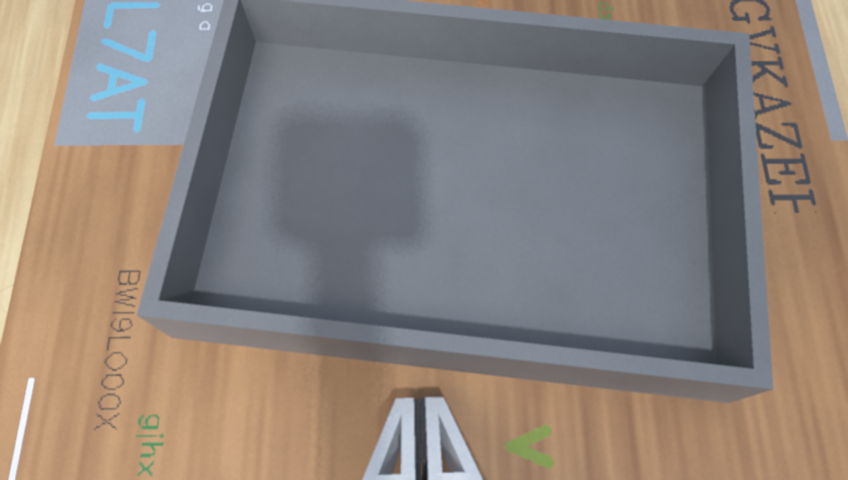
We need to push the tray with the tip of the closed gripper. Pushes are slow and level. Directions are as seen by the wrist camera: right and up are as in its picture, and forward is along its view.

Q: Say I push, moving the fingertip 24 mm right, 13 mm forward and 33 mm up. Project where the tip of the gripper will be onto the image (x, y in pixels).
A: [512, 269]

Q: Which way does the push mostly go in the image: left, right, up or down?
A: up

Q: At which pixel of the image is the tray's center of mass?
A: [464, 190]

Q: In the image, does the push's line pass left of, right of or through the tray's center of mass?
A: Right of it

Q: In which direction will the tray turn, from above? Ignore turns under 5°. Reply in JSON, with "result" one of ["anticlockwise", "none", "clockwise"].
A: {"result": "anticlockwise"}

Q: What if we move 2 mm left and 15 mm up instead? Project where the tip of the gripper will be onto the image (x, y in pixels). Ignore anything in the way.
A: [413, 344]
